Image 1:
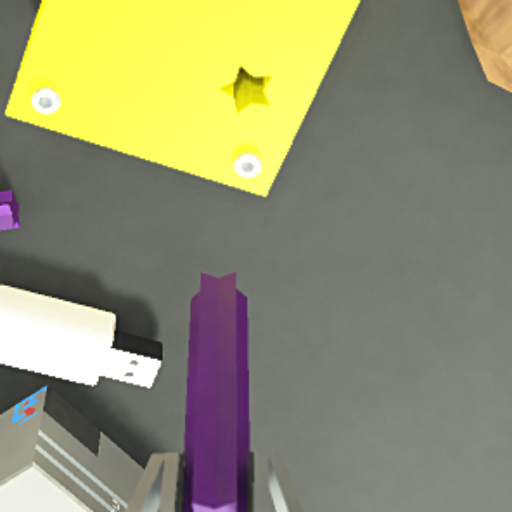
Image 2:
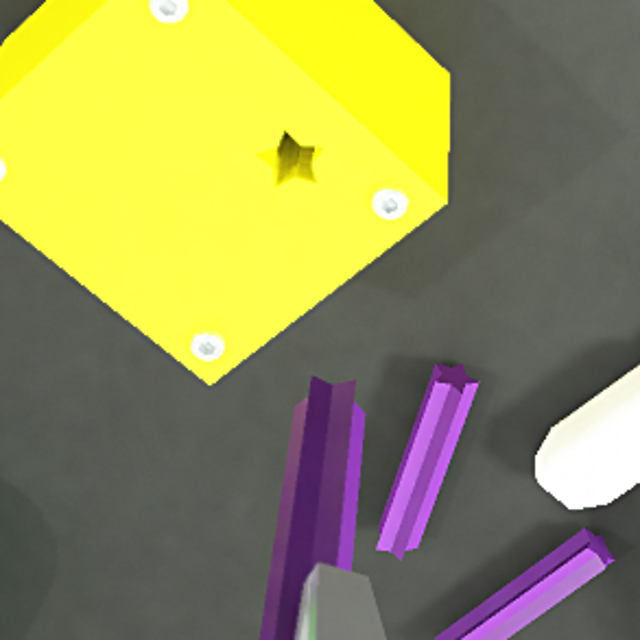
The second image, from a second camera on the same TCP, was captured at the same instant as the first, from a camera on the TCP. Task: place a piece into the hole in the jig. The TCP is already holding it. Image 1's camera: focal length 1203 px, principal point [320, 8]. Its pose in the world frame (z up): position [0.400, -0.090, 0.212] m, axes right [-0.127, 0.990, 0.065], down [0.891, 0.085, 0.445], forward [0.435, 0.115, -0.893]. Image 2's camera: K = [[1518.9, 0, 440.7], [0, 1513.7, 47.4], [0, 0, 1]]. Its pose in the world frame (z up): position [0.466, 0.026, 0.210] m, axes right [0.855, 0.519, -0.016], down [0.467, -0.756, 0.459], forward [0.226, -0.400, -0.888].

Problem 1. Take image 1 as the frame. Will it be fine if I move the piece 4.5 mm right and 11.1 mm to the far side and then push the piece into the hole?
Not yet. That move goes the wrong way. Twist the piece 22 degrees clockwise, as seen from its back end. Shift the piece 4.5 mm right and 11.1 mm to the near side. Then guide it straight in.
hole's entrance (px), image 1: [247, 90]
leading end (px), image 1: [218, 291]
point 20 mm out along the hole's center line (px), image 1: [249, 156]
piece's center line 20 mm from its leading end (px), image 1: [217, 392]
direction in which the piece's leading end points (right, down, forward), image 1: [-0.07, -0.45, 0.89]
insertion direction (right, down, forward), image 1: [-0.07, -0.45, 0.89]
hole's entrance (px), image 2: [291, 160]
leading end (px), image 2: [331, 400]
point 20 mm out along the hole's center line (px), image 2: [274, 246]
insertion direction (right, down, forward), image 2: [0.02, -0.46, 0.89]
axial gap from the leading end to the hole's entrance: 37.9 mm
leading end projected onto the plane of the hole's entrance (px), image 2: [353, 216]
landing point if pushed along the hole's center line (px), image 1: [221, 146]
